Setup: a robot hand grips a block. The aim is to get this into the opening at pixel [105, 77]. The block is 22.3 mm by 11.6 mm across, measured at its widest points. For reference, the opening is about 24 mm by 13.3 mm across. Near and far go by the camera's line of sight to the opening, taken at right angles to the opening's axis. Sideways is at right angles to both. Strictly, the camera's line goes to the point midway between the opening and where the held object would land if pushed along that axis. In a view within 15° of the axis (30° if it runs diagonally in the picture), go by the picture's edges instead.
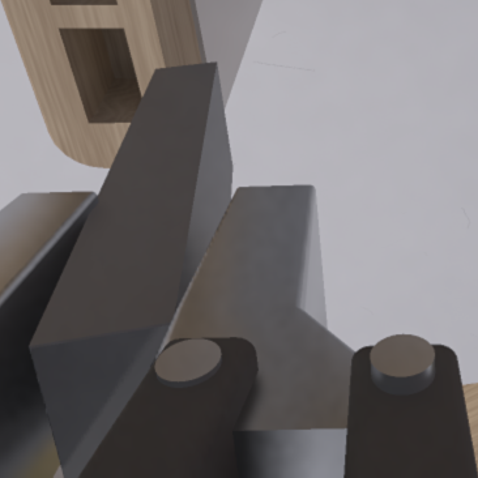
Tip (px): (195, 119)
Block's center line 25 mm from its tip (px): (184, 168)
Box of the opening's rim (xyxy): [58, 27, 148, 123]
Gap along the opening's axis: 11.8 mm
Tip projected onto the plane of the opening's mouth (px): (208, 85)
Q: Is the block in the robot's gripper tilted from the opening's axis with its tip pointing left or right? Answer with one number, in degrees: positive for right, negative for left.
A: -1.1
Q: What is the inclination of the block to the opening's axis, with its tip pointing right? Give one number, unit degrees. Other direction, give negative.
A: -1.1
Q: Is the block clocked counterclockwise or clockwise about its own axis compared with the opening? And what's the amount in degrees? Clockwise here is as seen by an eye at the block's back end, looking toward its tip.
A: 1.8 deg counterclockwise
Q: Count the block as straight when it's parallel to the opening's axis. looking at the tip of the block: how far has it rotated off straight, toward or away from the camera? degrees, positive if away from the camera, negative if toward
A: +21.1°
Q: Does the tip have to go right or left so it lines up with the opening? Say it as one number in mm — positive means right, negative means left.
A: -19.3
